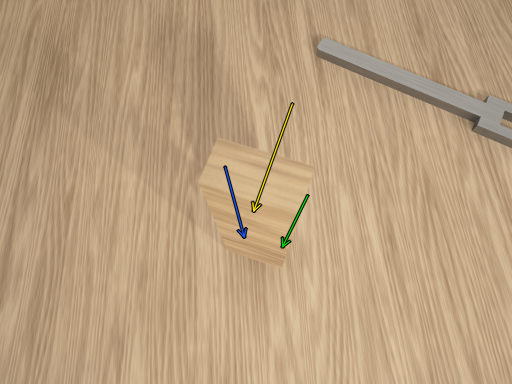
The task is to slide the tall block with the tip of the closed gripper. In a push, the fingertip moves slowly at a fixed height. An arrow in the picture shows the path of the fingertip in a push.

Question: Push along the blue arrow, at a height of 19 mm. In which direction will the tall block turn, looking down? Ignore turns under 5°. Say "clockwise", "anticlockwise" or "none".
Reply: anticlockwise
